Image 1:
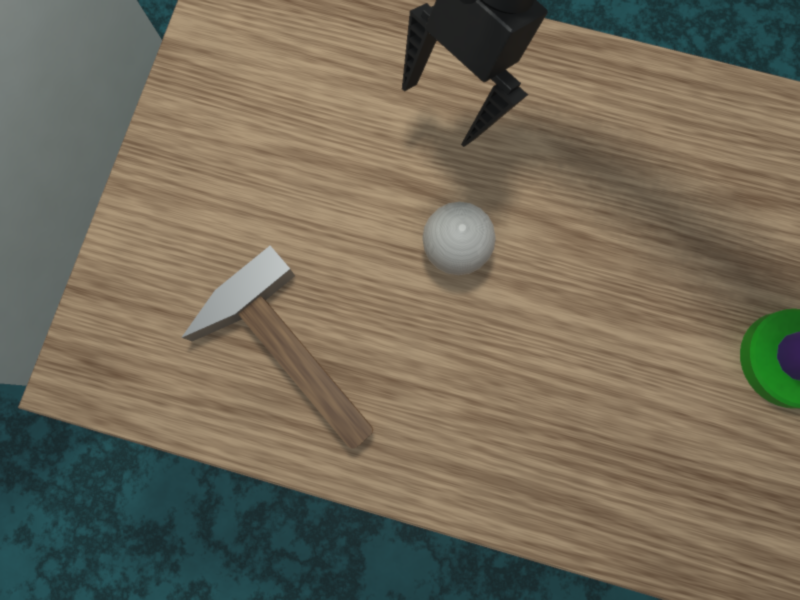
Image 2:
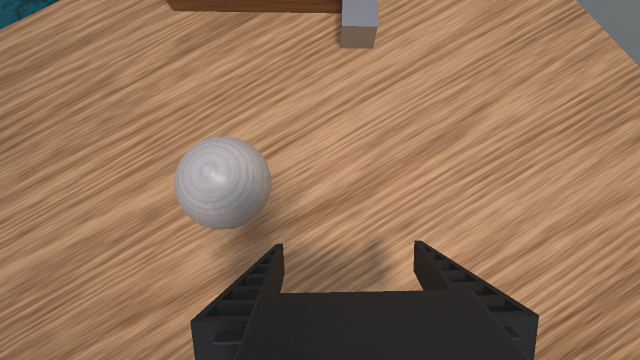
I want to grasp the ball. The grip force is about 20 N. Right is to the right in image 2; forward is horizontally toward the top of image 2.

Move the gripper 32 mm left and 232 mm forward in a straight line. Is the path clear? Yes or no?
Yes
